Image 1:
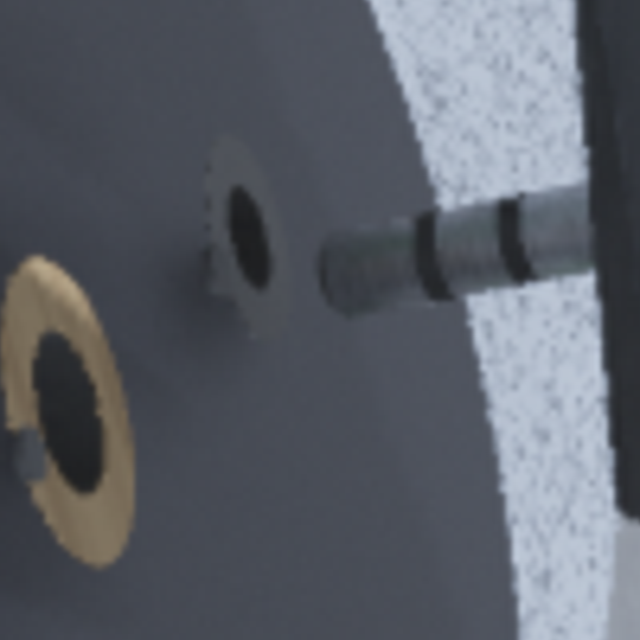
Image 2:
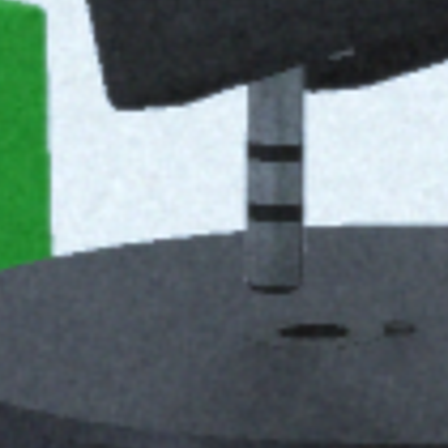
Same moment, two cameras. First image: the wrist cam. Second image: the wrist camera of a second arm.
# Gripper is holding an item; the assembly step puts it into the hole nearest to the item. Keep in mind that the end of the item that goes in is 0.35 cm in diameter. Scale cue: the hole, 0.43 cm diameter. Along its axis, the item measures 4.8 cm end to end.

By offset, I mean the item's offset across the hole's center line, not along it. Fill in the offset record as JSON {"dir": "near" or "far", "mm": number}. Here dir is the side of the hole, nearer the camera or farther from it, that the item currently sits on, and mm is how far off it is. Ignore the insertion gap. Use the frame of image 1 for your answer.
{"dir": "far", "mm": 3}

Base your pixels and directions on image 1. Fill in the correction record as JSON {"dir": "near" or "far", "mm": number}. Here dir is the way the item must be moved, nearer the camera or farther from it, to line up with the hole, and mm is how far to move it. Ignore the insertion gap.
{"dir": "near", "mm": 3}

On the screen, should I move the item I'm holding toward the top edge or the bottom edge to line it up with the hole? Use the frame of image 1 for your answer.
top

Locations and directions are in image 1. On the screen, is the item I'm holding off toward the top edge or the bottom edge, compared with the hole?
bottom

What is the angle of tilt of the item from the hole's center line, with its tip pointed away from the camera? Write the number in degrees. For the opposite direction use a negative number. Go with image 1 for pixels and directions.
2.3

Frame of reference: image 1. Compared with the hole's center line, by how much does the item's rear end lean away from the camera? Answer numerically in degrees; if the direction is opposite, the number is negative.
-2.3
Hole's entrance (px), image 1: x=248, y=238
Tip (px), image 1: x=329, y=277
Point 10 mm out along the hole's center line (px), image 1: x=490, y=181
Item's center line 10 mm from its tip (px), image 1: x=568, y=230
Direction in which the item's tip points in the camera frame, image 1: [-0.94, 0.16, 0.28]
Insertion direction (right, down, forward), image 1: [-0.95, 0.20, 0.25]
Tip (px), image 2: x=273, y=290
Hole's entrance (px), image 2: x=314, y=332
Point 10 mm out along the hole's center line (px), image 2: x=308, y=158
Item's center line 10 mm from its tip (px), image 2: x=276, y=118
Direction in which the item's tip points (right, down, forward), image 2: [-0.02, 1.00, -0.09]
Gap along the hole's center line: 2 mm
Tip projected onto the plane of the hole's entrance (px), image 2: x=274, y=323
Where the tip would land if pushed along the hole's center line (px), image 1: x=284, y=287
